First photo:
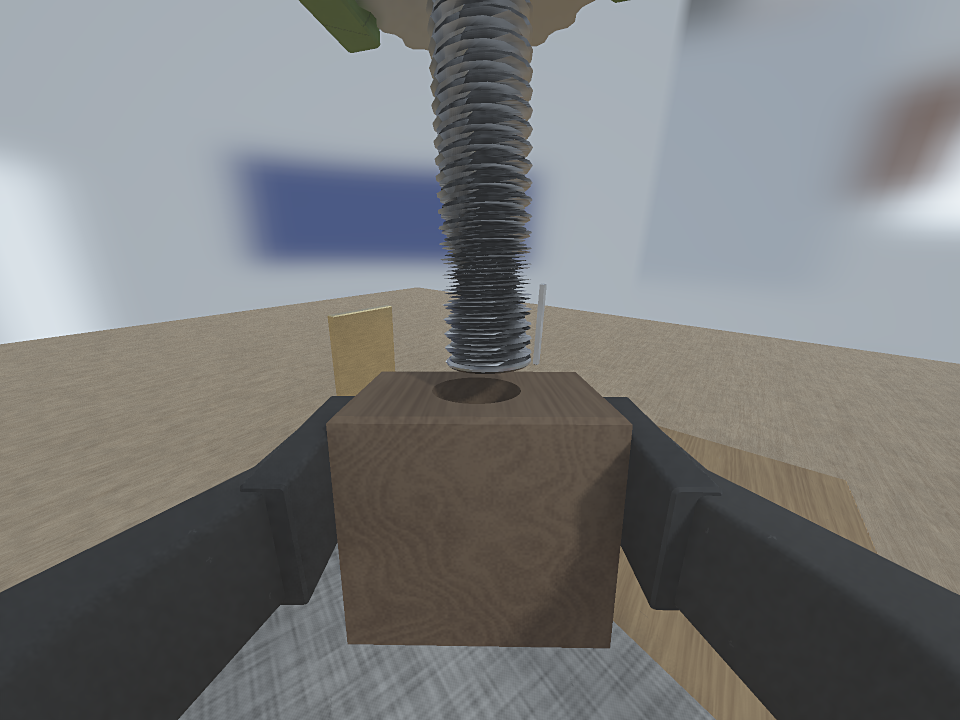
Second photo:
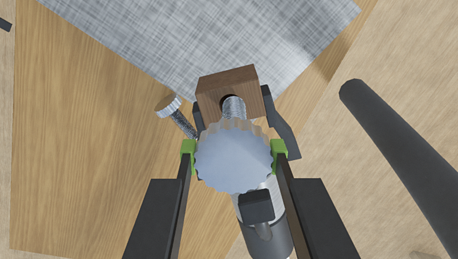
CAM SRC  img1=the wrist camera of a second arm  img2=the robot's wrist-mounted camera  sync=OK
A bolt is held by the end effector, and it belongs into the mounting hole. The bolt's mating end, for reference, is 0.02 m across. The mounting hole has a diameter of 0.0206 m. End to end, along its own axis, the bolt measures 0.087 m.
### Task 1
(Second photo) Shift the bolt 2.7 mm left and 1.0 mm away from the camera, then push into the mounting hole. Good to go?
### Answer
Yes. It's already straight, so go ahead.
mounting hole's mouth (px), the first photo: (476, 389)
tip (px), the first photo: (488, 363)
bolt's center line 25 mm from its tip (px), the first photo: (485, 250)
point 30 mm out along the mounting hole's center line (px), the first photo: (476, 255)
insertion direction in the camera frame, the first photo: [0.00, 0.98, 0.21]
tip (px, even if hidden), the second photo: (233, 106)
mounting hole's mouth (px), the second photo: (230, 105)
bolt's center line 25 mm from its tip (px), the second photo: (233, 118)
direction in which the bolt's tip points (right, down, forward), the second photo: [0.02, -0.46, 0.89]
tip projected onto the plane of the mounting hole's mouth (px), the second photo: (233, 103)
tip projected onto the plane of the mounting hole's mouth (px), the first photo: (488, 388)

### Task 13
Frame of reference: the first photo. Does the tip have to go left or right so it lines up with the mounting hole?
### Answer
left
